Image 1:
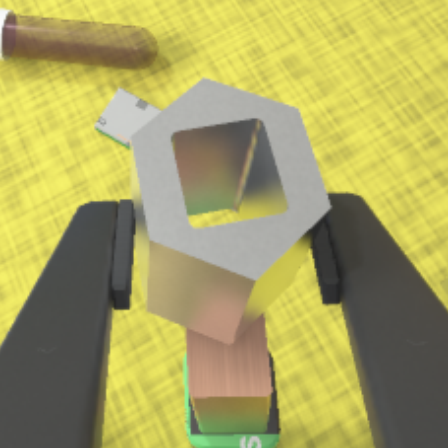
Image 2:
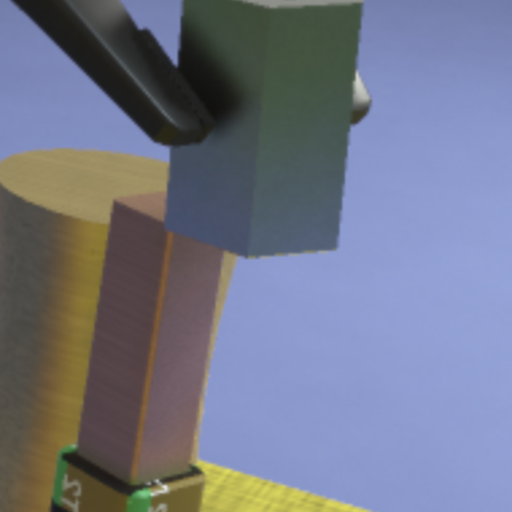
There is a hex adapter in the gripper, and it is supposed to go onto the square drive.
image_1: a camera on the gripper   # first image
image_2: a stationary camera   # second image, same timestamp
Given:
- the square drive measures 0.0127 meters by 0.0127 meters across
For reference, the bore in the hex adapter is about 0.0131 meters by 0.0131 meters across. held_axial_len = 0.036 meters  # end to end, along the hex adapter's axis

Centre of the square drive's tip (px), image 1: (226, 349)
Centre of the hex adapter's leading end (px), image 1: (209, 253)
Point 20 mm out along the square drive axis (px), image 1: (224, 318)
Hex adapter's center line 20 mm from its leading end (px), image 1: (218, 212)
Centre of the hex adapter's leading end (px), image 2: (251, 223)
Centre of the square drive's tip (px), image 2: (171, 207)
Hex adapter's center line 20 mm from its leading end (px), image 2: (264, 89)
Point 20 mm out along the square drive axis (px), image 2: (191, 76)
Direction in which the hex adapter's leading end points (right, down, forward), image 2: [-0.04, 0.96, 0.27]
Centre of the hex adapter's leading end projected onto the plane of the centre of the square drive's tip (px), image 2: (249, 236)
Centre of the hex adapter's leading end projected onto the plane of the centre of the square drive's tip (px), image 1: (209, 257)
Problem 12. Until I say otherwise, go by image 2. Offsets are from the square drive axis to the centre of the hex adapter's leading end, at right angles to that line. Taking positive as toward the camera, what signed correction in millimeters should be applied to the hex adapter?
-8 mm
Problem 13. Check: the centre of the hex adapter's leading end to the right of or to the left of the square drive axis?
Right
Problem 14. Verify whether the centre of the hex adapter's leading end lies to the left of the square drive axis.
No
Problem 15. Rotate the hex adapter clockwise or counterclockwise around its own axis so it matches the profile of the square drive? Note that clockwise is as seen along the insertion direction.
Clockwise
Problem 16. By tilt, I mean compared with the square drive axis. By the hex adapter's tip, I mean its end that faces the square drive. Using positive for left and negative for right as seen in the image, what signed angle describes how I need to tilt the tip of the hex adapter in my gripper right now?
4°
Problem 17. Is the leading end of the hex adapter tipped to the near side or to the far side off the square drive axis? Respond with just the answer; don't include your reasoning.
Far side
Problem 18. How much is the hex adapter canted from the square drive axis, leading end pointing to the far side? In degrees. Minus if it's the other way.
5
